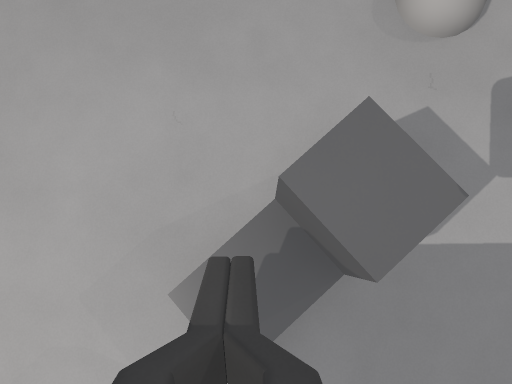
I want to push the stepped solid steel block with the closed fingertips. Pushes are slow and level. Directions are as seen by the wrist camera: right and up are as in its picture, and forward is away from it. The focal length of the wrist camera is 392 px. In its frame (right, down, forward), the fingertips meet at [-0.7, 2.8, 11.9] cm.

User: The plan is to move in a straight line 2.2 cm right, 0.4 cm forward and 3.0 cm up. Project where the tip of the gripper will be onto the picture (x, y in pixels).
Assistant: [303, 187]

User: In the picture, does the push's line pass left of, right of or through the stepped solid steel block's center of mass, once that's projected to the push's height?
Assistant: Left of it

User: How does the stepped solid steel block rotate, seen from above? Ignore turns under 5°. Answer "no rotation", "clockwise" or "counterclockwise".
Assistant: clockwise
